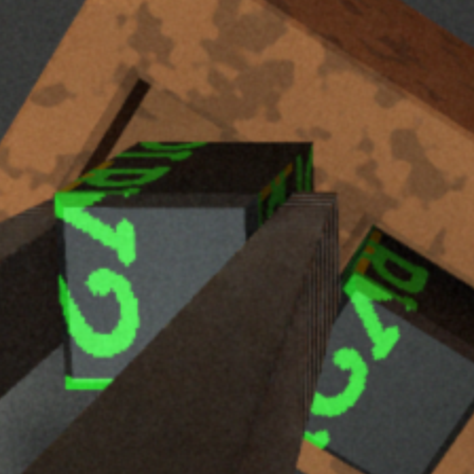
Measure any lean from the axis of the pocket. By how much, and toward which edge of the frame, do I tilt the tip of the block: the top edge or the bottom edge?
4° toward the top edge
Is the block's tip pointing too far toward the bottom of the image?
Yes
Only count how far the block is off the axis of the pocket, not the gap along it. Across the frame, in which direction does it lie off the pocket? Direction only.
right
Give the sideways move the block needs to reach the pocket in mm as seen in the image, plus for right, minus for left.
-6 mm
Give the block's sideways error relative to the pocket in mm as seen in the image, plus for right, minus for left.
+6 mm
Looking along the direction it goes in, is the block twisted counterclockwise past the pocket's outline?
Yes.
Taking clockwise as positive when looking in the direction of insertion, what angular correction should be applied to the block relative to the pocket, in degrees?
34°
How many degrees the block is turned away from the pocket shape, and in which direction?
34° counterclockwise
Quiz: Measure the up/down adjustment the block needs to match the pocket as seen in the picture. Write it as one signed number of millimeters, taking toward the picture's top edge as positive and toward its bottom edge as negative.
+1 mm
